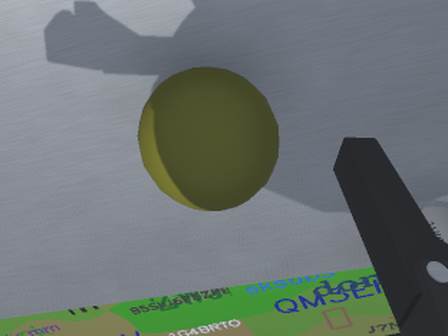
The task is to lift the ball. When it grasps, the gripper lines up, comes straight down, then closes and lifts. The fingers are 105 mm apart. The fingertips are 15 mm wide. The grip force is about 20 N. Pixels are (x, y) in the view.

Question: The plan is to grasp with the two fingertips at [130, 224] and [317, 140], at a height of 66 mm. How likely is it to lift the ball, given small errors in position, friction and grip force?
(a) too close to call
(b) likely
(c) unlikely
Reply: c
